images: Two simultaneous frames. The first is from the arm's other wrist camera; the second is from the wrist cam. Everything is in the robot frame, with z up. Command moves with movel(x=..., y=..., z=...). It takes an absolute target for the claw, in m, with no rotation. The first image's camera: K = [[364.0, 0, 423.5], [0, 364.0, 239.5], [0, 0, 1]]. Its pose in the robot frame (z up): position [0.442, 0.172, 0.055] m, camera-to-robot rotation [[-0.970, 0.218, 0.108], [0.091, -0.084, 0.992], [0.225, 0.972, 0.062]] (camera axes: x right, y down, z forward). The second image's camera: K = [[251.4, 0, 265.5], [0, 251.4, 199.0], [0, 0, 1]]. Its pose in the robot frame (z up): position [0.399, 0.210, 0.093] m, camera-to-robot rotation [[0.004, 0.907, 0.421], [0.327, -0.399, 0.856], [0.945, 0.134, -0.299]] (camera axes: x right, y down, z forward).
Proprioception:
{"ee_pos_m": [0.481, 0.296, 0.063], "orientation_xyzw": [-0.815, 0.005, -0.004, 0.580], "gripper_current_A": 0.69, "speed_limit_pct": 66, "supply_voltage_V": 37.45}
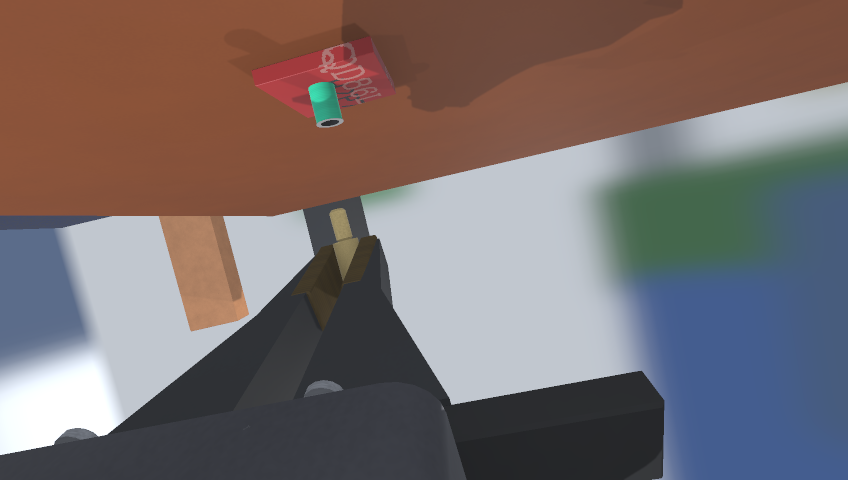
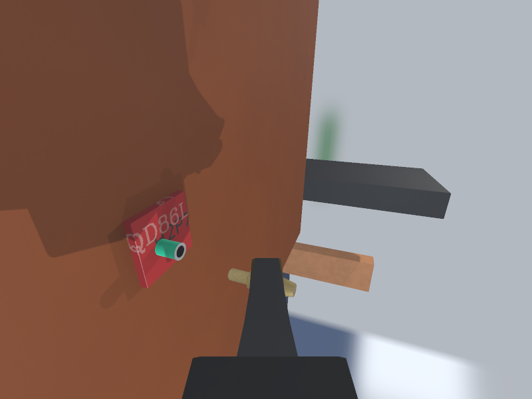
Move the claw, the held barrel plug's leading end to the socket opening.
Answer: movel(x=0.477, y=0.298, z=0.034)
